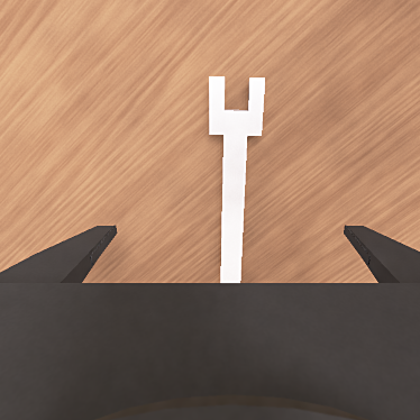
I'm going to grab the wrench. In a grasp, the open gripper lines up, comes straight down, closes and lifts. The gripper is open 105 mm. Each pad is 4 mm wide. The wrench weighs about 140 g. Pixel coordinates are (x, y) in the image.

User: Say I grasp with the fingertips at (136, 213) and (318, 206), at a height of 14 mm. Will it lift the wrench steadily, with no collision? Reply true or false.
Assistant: false
